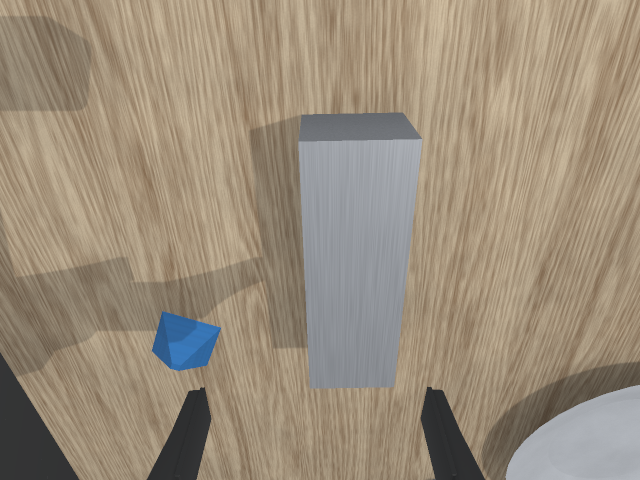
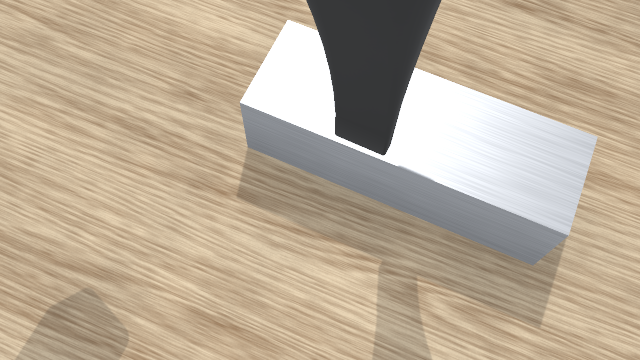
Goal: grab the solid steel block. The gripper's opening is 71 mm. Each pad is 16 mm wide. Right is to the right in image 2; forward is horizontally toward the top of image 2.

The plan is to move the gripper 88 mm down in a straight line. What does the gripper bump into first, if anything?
The solid steel block
